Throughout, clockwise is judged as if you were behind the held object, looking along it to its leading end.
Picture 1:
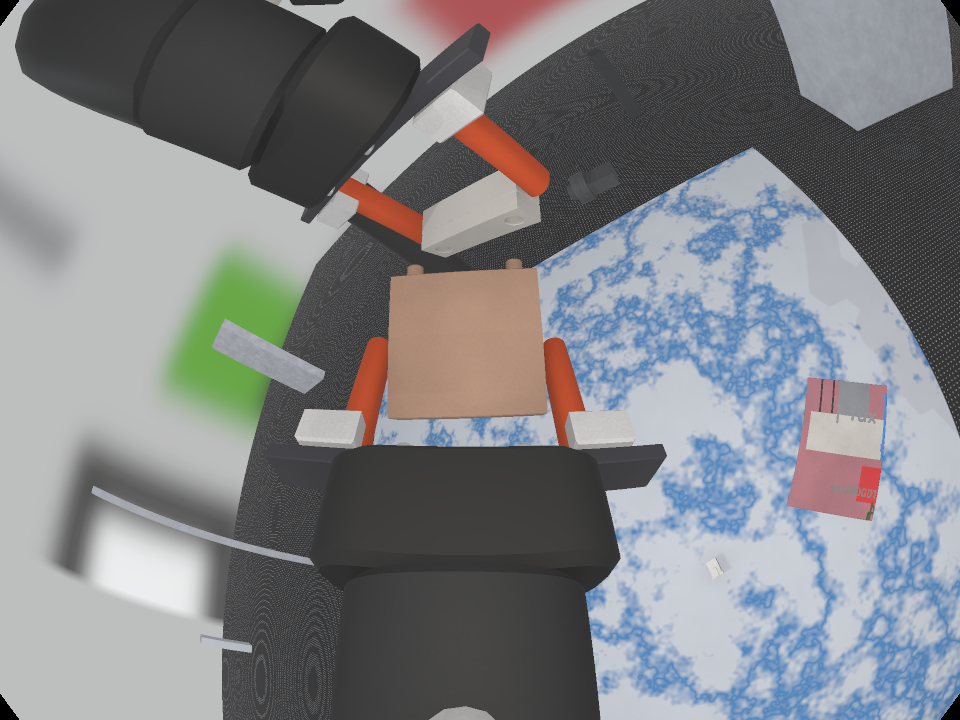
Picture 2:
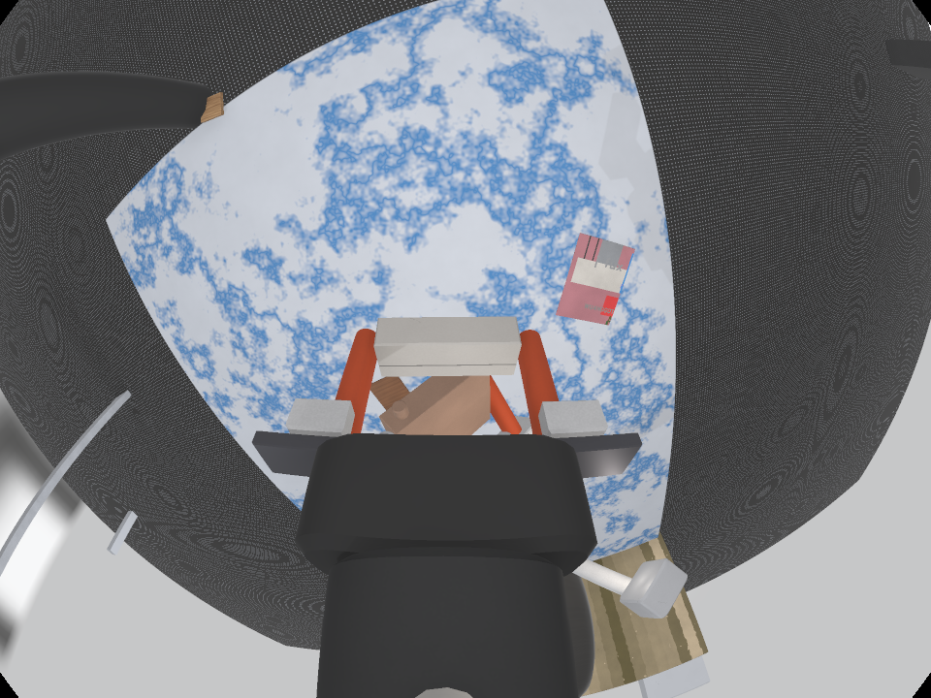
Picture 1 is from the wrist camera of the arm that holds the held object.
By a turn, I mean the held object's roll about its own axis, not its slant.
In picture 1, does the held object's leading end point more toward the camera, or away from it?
Away
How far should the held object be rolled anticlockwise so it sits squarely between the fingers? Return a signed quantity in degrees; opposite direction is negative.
-4.8
